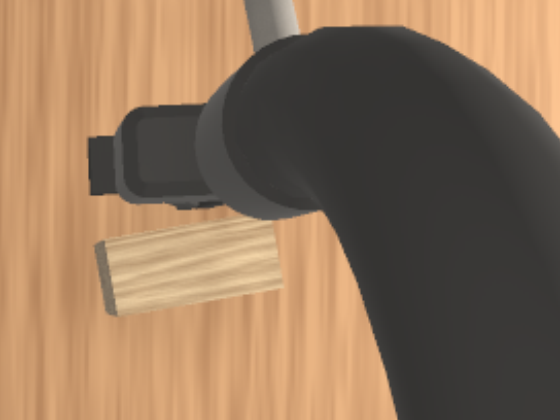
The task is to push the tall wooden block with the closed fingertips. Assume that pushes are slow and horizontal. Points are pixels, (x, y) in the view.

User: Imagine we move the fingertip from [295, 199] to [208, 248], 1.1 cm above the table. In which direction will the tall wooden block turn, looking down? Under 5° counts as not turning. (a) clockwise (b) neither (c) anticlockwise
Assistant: b
